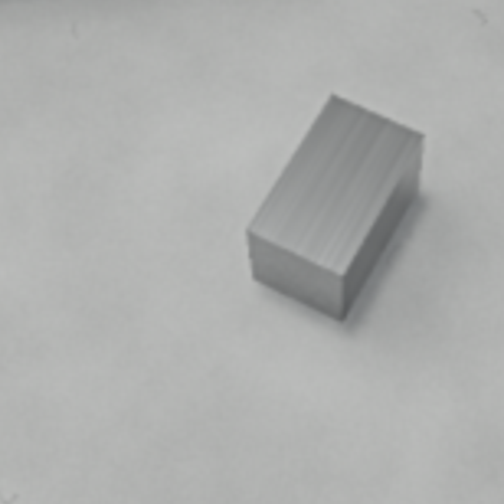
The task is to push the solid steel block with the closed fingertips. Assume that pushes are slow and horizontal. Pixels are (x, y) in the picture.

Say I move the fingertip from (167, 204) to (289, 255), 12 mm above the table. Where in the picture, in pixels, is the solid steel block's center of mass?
(337, 208)

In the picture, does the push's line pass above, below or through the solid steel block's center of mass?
Below it

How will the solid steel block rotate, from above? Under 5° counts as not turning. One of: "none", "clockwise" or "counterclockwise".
counterclockwise
